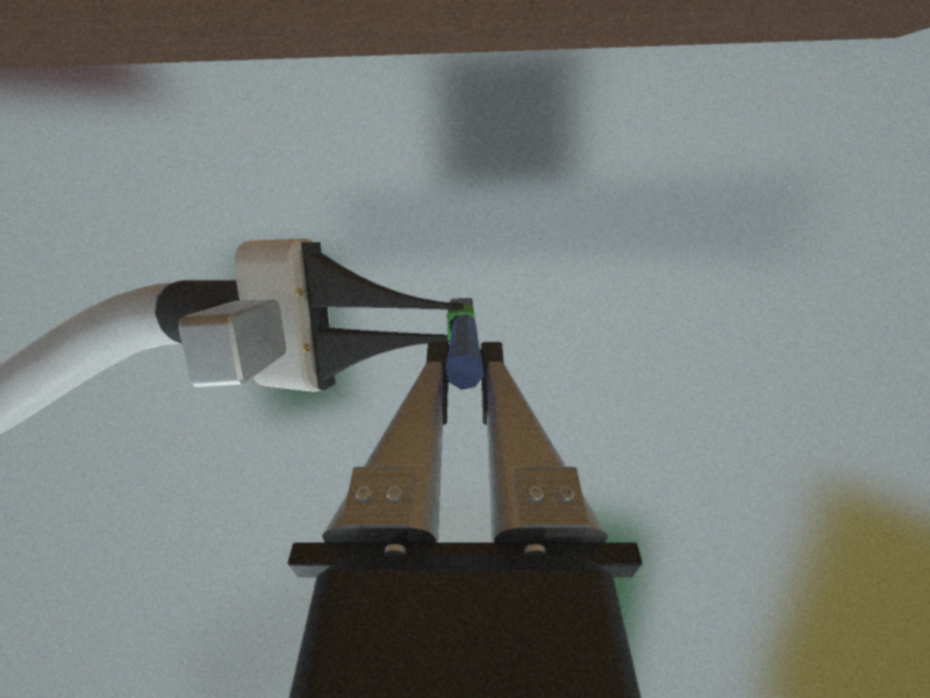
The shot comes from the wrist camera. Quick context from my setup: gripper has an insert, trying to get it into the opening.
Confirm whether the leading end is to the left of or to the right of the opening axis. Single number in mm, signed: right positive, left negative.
+2.0

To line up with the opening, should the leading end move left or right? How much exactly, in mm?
left, 2.0 mm

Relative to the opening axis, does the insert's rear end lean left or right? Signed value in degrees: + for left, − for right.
0

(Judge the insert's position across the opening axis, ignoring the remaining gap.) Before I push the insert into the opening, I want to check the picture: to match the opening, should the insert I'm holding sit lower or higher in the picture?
lower
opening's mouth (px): (461,326)
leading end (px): (464,325)
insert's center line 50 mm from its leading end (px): (464,349)
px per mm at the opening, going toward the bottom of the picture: 1.9
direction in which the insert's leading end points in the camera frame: [0.00, -0.24, 0.97]

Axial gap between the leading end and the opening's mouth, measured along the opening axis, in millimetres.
Can't tell exactly when looking along the axis: probably 0 to 9 mm. A look from the side would help.
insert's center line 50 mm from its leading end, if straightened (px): (464,349)
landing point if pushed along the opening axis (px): (464,324)
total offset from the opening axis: 2.3 mm
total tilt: 0°
